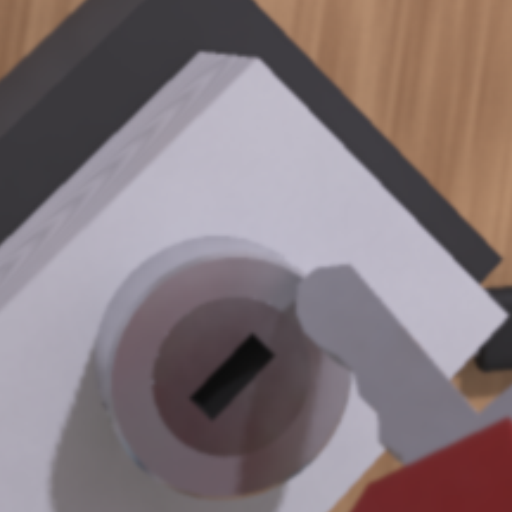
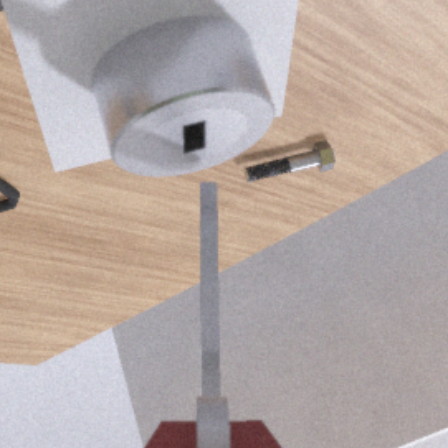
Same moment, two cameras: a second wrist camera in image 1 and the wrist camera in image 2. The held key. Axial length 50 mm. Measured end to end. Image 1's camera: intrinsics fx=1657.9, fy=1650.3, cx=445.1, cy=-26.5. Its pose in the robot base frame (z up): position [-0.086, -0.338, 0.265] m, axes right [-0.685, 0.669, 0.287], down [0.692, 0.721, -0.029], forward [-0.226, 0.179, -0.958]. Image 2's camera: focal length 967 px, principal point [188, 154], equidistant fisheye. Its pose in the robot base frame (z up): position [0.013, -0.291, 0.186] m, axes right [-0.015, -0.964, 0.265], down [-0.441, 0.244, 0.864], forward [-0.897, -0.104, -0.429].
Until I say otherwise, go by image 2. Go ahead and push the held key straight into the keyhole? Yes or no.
No. Tilt the held key's back end 14° to the right and 8° away from the viewer, pivoting on its tip. Shift the held key 9.2 mm toward the viewer. Then guide it straight in.
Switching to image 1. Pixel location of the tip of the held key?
[314, 284]
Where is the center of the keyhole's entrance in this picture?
[232, 376]
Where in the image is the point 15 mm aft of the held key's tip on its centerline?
[382, 372]
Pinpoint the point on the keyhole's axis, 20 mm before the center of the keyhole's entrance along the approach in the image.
[283, 439]
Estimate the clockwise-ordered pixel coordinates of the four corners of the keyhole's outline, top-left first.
[252, 331], [276, 355], [212, 421], [188, 398]
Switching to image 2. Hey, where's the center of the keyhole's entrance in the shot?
[194, 136]
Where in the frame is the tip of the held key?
[208, 186]
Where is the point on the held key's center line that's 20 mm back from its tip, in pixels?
[210, 344]
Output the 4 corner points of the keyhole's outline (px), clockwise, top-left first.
[182, 125], [206, 119], [205, 147], [183, 153]
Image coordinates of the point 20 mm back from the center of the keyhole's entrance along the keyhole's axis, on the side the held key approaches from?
[246, 303]
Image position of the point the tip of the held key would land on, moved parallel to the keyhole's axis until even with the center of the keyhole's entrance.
[203, 169]
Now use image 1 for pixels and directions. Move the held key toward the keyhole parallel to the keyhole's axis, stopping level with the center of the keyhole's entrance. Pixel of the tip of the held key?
[308, 279]
